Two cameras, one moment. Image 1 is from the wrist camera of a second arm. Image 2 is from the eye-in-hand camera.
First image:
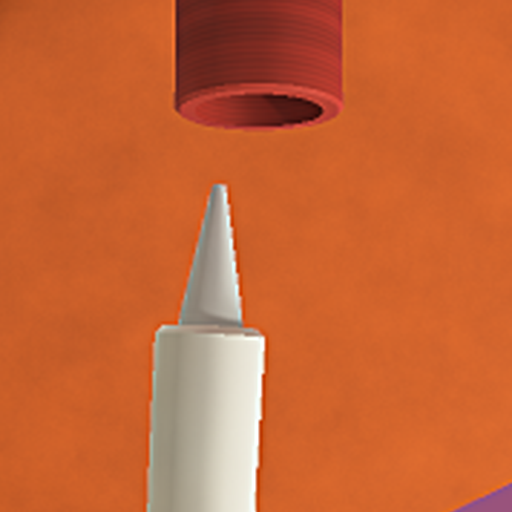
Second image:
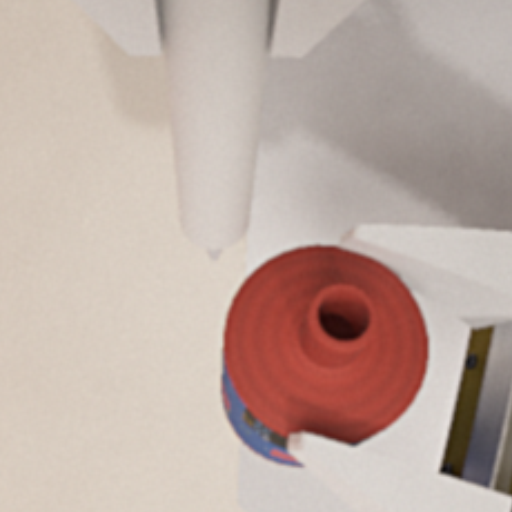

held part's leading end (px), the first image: (219, 185)
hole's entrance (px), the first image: (258, 111)
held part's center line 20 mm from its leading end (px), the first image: (209, 347)
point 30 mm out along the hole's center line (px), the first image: (258, 433)
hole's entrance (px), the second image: (344, 316)
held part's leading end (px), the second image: (214, 258)
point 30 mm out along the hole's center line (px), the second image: (373, 269)
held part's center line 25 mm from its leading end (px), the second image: (214, 202)
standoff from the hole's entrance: 1.2 mm
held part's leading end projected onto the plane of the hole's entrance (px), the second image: (214, 260)
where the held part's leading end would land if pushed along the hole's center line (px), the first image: (219, 176)

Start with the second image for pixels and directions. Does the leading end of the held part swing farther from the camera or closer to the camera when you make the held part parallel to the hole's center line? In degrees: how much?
3° farther

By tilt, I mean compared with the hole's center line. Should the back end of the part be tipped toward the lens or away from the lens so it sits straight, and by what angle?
Toward the lens, 3°

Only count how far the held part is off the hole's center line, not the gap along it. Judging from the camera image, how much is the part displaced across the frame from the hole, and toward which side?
29.4 mm toward the left

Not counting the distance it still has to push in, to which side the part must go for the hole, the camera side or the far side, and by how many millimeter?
To the camera side, 4.6 mm.

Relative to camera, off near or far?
Far

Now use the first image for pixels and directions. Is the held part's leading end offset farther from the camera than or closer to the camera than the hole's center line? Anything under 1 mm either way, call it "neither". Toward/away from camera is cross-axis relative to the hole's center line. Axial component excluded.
farther

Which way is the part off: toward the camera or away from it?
Away from the camera, 29.5 mm.

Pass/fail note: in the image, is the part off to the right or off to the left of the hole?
Off to the left

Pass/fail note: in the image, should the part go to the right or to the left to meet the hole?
To the right
